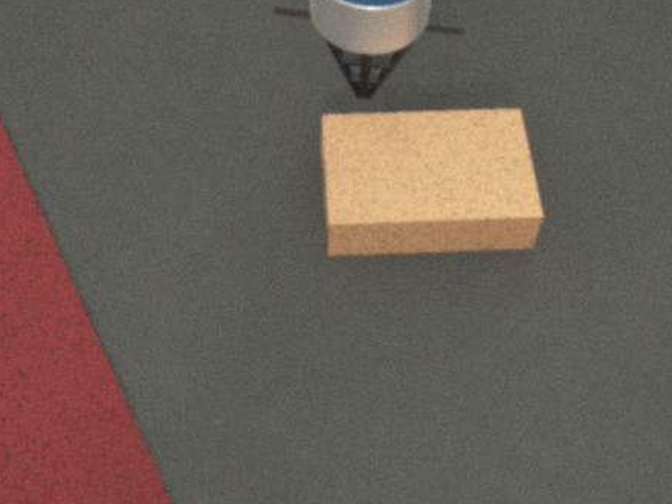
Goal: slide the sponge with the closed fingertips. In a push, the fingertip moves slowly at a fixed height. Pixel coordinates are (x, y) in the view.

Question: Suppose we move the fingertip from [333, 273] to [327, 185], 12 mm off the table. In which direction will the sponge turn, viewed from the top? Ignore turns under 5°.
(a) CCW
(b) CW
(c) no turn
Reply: b

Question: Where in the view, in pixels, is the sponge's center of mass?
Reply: [426, 180]

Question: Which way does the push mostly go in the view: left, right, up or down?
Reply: up
